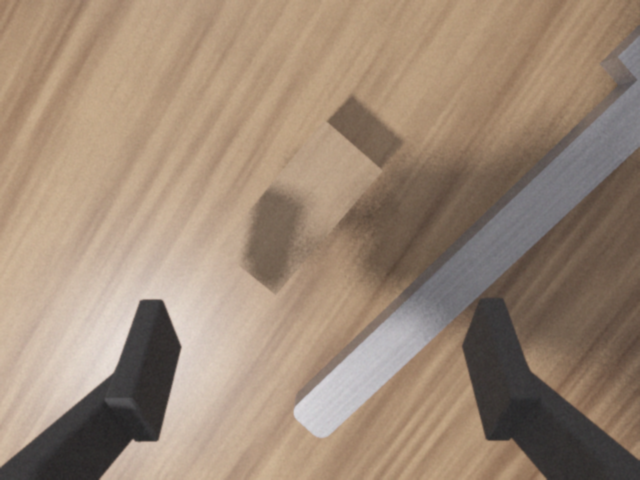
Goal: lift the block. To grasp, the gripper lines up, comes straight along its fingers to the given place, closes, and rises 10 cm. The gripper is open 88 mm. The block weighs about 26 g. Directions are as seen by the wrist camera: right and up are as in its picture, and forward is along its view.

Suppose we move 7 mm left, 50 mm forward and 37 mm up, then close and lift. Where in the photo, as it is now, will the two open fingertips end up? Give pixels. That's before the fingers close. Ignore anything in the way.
(196, 210) and (412, 209)

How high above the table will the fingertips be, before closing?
14 mm

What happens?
It's held firmly, and lifts cleanly.

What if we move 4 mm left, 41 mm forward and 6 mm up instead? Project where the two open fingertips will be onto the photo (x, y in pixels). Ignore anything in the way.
(198, 289) and (425, 289)

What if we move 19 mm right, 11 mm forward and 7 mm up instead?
(242, 295) and (516, 294)

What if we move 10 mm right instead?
(206, 324) and (501, 323)

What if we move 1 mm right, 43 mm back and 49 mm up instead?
(112, 124) and (543, 122)

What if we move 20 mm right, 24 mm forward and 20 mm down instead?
(253, 368) and (504, 367)

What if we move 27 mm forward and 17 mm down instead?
(198, 358) and (444, 357)
